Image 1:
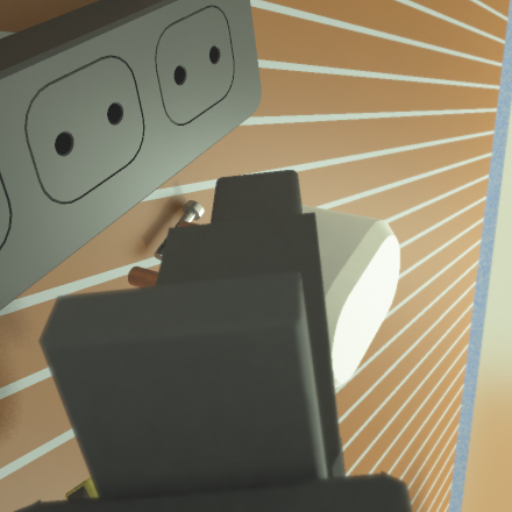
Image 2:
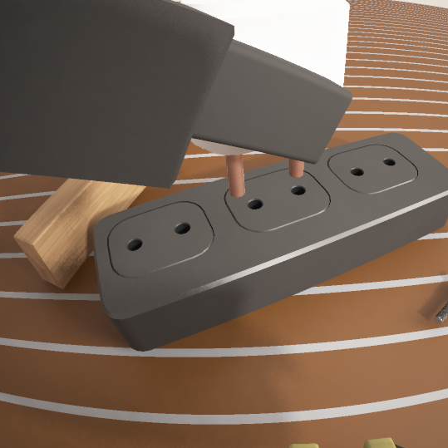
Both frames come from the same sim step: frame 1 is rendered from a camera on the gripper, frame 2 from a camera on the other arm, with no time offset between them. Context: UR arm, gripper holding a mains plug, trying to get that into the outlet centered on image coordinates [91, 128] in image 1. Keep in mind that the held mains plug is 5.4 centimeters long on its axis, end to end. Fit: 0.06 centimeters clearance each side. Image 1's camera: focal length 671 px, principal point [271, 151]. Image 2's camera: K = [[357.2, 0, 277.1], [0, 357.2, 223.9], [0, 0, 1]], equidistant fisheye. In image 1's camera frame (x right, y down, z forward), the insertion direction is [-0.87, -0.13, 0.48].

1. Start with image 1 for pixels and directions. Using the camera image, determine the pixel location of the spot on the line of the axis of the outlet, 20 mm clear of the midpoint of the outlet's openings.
[151, 137]
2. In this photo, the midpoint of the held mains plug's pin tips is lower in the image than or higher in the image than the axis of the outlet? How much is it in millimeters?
Lower, 26 mm
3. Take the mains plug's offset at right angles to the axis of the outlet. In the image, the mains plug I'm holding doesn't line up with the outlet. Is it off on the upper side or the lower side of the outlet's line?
lower
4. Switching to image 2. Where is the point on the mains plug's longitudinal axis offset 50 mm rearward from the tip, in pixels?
[262, 7]
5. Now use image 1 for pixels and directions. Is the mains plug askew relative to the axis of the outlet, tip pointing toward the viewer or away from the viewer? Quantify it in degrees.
0.0°
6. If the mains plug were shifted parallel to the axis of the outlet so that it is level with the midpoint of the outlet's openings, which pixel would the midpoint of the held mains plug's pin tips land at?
[74, 229]
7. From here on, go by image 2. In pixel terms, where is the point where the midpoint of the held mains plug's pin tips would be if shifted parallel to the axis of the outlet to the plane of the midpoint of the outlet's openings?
[269, 246]
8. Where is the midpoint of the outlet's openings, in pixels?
[277, 196]
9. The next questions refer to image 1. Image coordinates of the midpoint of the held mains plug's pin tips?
[158, 251]
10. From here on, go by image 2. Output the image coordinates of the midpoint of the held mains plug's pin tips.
[267, 183]
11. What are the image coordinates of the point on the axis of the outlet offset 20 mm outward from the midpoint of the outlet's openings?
[276, 154]
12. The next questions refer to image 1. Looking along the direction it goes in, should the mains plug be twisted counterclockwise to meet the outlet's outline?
No.
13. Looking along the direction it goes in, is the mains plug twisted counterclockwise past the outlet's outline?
Yes.
